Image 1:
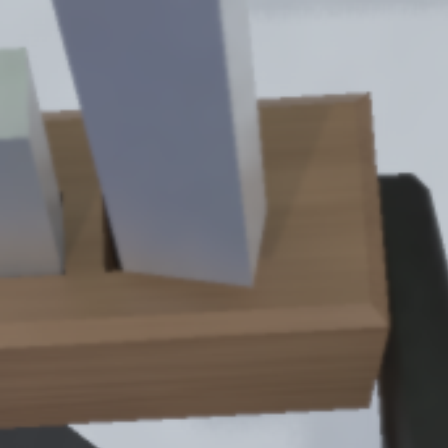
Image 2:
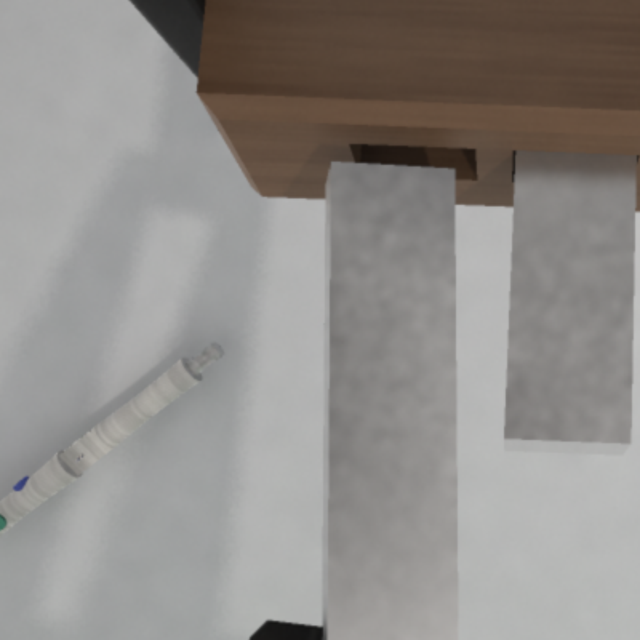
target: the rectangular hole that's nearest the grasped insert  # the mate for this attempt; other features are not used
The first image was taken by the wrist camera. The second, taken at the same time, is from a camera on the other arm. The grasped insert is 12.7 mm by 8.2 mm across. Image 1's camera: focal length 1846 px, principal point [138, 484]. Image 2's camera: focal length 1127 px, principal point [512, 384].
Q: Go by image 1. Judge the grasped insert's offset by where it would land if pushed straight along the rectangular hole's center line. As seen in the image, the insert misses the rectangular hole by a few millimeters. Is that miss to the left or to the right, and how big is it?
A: To the right, 2 mm
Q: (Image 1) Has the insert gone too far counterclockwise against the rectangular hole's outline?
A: No
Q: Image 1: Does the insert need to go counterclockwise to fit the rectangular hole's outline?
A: Yes
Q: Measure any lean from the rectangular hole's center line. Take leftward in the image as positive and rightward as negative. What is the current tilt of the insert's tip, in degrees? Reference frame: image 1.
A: -3°
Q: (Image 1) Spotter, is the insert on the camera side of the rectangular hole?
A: Yes
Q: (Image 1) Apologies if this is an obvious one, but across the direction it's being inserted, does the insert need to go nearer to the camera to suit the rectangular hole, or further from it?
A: further
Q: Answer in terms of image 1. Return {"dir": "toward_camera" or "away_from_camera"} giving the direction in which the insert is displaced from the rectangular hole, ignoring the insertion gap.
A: {"dir": "toward_camera"}
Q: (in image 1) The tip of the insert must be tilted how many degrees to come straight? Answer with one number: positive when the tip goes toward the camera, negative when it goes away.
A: -4°
